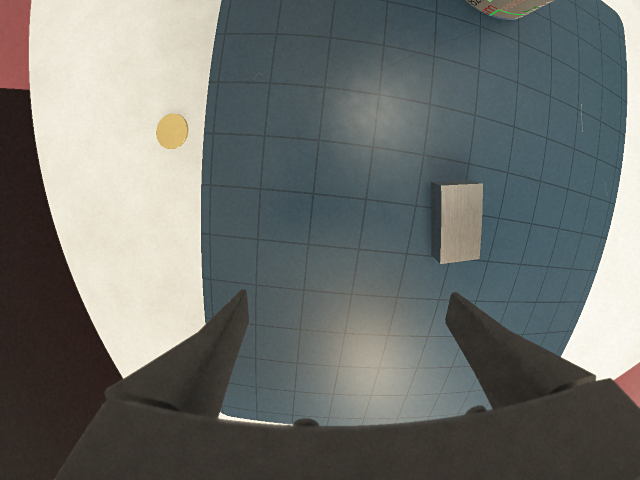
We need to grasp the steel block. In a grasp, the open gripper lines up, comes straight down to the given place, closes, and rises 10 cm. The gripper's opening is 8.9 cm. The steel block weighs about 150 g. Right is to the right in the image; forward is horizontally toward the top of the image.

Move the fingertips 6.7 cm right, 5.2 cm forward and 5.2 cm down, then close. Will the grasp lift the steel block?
Yes.

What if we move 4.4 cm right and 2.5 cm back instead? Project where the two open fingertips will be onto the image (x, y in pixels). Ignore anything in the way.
(349, 351) and (511, 340)

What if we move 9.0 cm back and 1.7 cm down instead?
(270, 412) and (409, 410)

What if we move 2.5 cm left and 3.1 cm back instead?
(207, 357) and (389, 363)

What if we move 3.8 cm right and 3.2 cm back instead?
(335, 363) and (498, 352)
